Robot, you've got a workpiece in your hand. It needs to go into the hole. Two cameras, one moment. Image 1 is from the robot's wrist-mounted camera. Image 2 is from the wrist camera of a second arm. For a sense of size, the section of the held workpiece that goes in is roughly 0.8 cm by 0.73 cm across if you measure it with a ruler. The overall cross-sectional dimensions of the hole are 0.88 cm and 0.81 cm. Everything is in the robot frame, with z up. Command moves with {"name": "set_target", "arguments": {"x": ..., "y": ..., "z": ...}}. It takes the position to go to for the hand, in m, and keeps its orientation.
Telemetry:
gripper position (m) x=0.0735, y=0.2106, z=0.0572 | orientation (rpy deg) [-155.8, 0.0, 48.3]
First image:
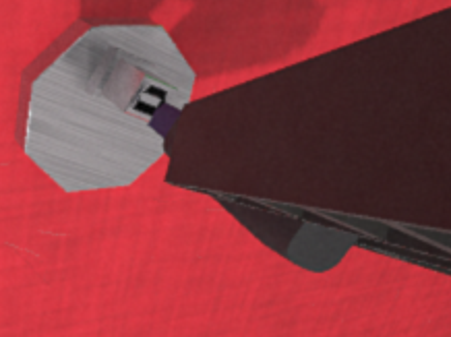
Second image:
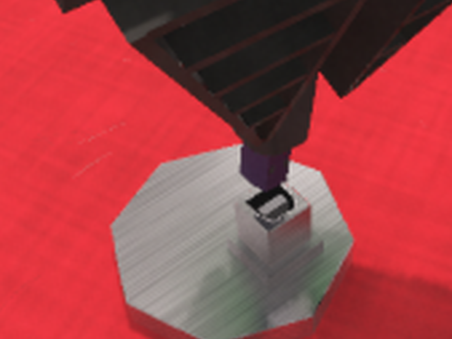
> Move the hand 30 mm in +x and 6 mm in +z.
{"name": "set_target", "arguments": {"x": 0.1035, "y": 0.2106, "z": 0.0632}}
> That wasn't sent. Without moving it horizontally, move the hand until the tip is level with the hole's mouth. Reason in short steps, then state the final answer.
Now at x=0.0735, y=0.2106, z=0.0572
Move by x=0.0000, y=0.0000, z=-0.0074
x: 0.0735 + 0.0000 = 0.0735
y: 0.2106 + 0.0000 = 0.2106
z: 0.0572 - 0.0074 = 0.0498
=> {"name": "set_target", "arguments": {"x": 0.0735, "y": 0.2106, "z": 0.0498}}
